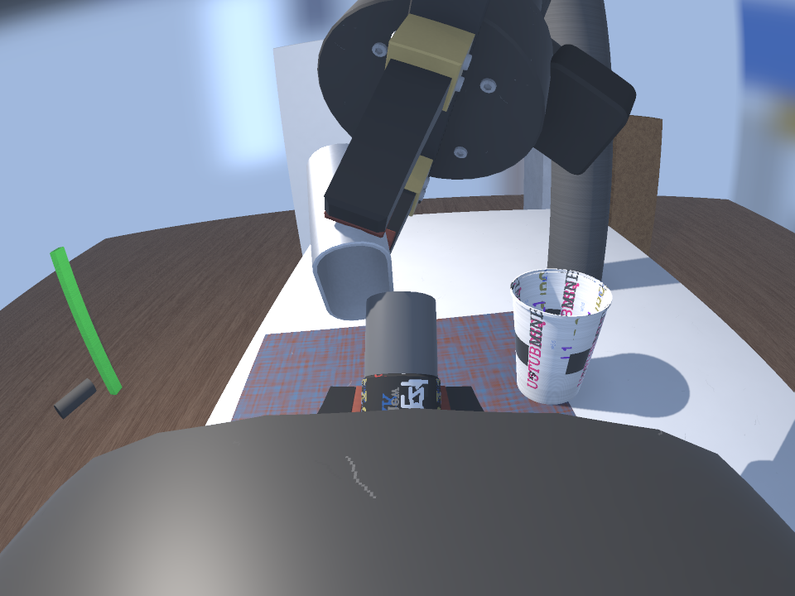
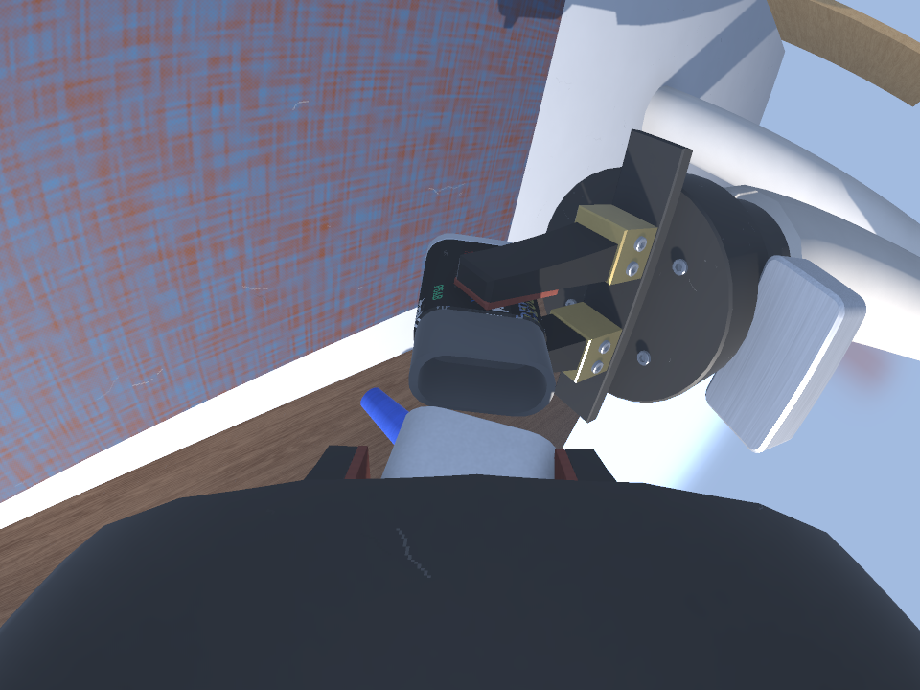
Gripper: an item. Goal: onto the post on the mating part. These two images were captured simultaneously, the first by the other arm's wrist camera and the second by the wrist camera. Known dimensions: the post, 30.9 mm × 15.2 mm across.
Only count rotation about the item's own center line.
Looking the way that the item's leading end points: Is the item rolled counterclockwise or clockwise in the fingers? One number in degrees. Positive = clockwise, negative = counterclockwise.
7
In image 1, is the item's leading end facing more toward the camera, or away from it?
Toward
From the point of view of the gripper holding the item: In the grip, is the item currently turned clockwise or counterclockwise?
Clockwise
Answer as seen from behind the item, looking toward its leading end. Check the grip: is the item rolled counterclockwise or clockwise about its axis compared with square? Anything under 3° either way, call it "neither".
Clockwise
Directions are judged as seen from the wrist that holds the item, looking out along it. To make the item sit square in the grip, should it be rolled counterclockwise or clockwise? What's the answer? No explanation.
Counterclockwise
